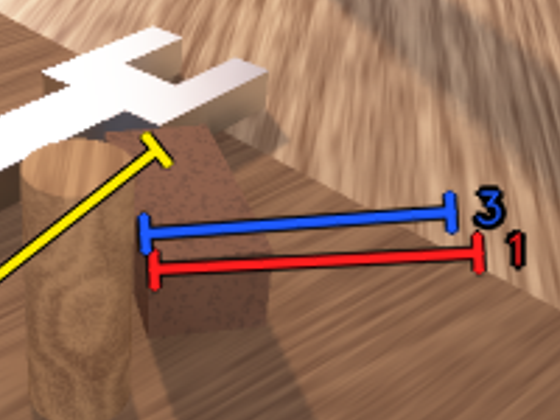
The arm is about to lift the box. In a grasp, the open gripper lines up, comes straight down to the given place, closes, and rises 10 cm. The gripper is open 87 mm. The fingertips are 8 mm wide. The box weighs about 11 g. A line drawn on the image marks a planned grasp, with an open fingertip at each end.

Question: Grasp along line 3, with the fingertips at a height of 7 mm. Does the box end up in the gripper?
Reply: No
